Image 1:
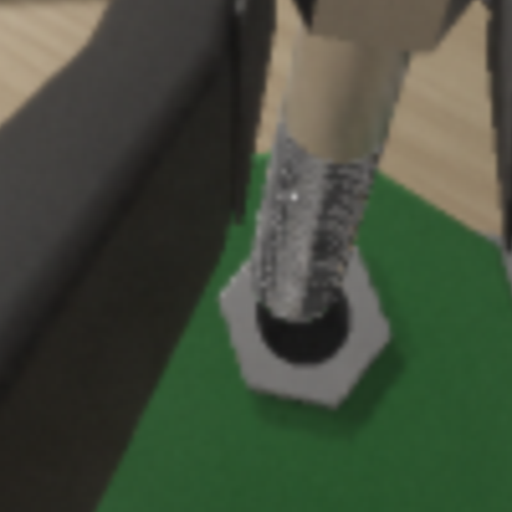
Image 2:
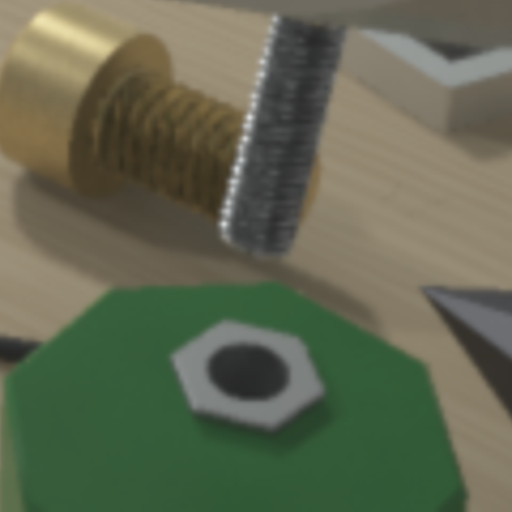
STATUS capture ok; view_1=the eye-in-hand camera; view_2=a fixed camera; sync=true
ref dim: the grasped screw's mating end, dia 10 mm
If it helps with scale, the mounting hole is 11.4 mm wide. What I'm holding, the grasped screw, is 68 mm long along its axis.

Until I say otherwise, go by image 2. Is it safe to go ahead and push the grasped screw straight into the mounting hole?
No. Tilt the grasped screw's tail end 8° left and 13° toward the camera, pivoting on its tip. Then slide it straight in.
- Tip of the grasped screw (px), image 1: (294, 276)
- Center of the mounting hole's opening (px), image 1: (303, 315)
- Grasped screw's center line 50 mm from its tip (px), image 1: (360, 17)
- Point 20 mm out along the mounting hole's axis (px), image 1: (297, 282)
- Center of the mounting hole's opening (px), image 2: (248, 371)
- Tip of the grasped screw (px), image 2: (256, 240)
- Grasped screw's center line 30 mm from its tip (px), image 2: (306, 39)
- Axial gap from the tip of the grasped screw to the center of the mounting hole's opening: 23 mm
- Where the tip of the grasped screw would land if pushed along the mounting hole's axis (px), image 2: (246, 371)
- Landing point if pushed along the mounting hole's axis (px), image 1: (301, 314)
